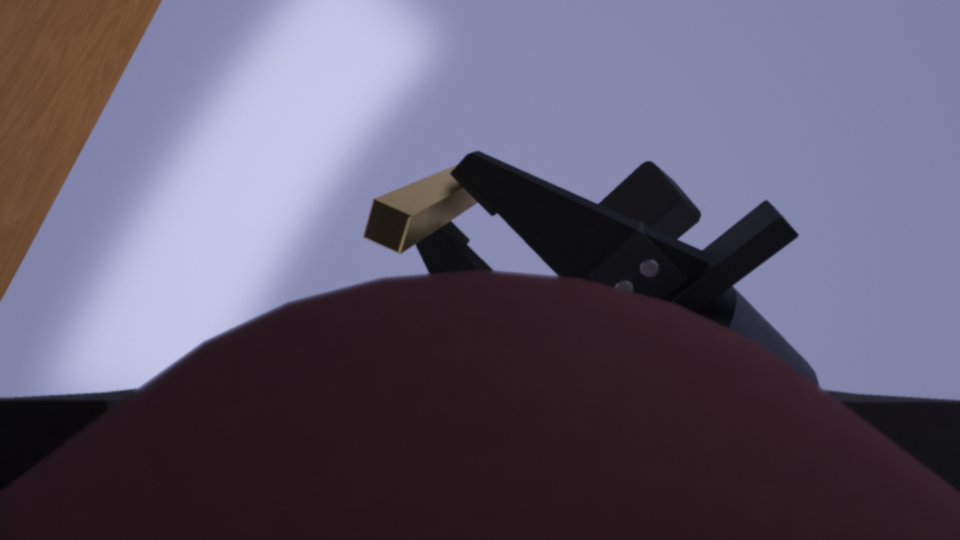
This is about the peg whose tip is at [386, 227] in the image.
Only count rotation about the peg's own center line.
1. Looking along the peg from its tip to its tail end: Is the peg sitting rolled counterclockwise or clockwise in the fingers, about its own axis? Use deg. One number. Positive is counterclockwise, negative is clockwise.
23

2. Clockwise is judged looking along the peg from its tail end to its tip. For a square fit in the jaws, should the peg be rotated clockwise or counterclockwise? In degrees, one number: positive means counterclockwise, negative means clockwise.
23

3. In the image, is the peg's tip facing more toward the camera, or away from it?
toward

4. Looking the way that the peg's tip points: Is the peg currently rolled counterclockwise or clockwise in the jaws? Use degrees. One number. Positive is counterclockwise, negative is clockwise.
-23
